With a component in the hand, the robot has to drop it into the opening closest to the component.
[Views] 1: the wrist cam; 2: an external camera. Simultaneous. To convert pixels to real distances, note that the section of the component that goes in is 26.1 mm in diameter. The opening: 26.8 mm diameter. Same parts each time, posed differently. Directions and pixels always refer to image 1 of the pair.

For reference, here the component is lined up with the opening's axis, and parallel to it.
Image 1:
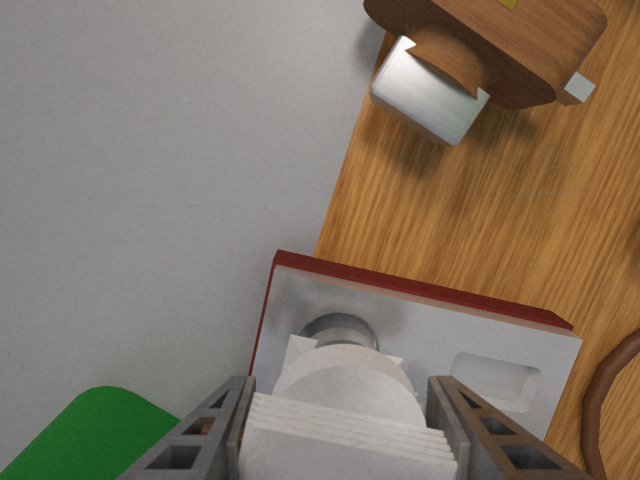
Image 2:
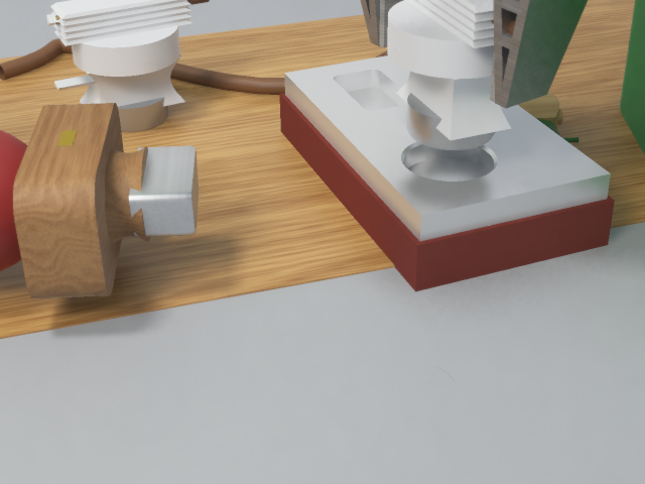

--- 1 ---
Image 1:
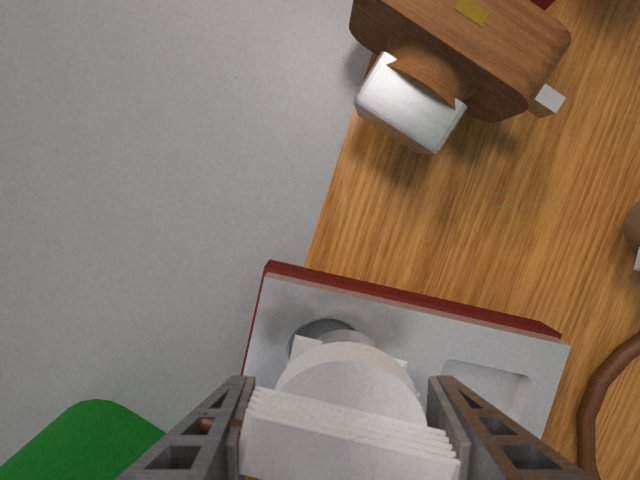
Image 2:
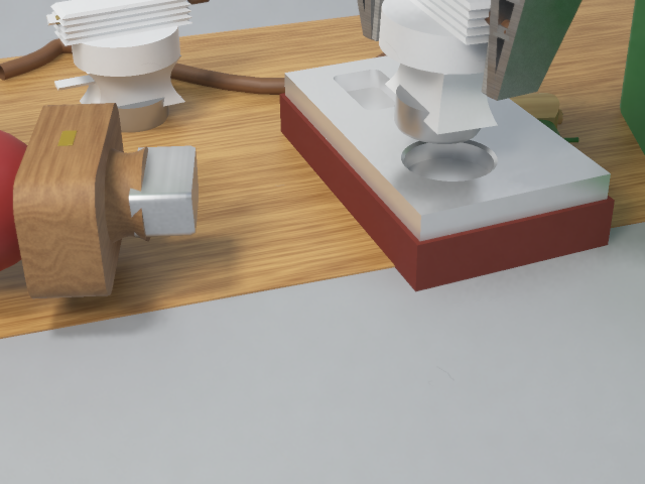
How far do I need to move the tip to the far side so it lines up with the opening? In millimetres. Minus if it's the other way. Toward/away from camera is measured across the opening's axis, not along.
0.3
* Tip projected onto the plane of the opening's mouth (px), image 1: x=342, y=354
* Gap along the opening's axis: 9.2 mm

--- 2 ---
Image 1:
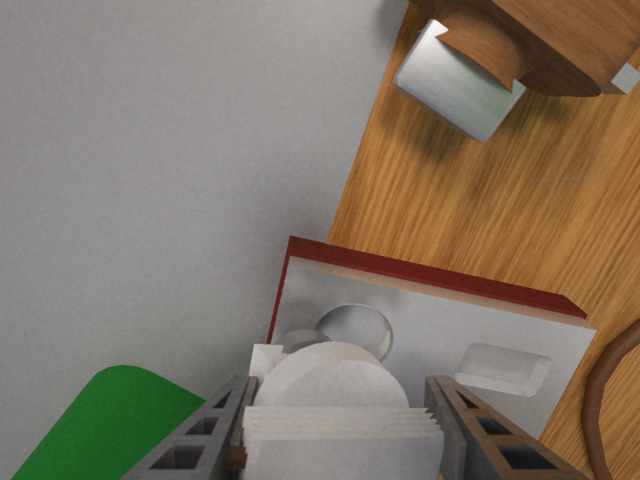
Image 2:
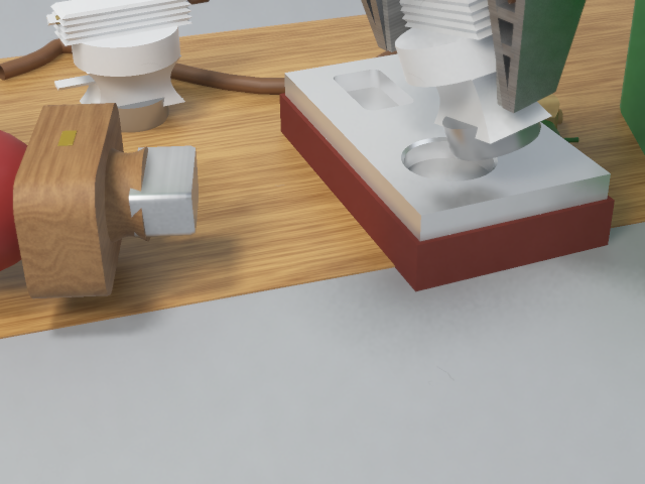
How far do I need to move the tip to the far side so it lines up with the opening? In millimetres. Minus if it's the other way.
-1.3
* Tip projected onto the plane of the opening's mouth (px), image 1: x=301, y=344
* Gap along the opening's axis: 11.9 mm
